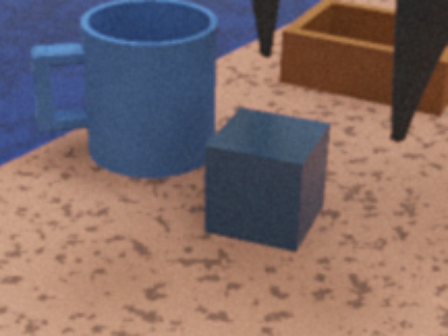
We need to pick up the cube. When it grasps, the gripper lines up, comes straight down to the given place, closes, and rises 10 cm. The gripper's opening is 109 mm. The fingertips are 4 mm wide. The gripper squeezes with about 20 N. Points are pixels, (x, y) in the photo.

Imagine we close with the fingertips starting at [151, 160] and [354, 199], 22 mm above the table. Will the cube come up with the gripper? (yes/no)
yes
